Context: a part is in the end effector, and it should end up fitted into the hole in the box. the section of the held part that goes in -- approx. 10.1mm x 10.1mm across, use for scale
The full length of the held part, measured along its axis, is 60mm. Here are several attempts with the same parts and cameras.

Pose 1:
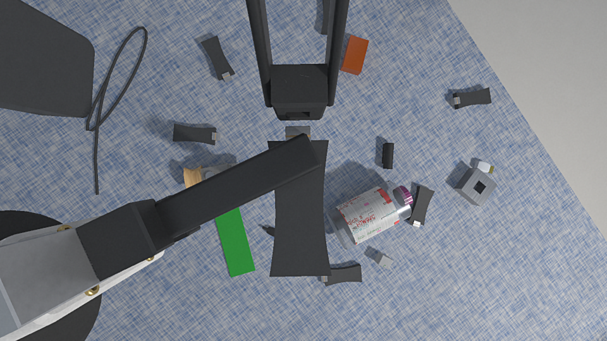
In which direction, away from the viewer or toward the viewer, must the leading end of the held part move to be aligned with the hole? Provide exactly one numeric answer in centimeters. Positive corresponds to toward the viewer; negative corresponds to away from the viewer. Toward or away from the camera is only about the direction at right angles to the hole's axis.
0.00

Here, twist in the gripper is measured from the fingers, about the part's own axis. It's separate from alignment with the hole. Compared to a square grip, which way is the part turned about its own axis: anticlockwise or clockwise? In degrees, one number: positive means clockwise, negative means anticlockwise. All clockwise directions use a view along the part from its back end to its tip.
0.0
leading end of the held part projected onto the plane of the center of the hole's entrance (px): [297, 114]

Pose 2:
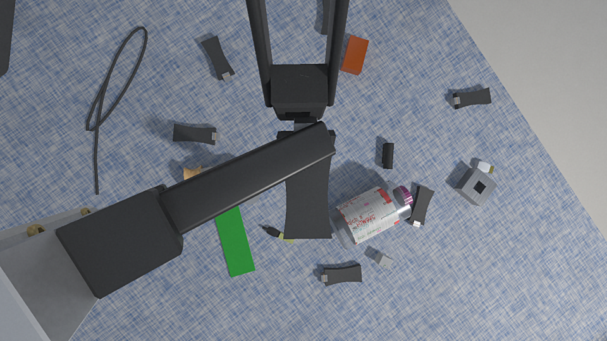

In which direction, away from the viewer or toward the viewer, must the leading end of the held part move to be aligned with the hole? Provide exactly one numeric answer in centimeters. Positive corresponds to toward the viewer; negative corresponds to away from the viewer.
+0.04

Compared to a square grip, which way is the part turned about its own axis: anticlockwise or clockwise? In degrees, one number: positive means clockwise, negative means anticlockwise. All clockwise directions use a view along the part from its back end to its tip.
-27.2
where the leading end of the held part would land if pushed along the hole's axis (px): [305, 114]
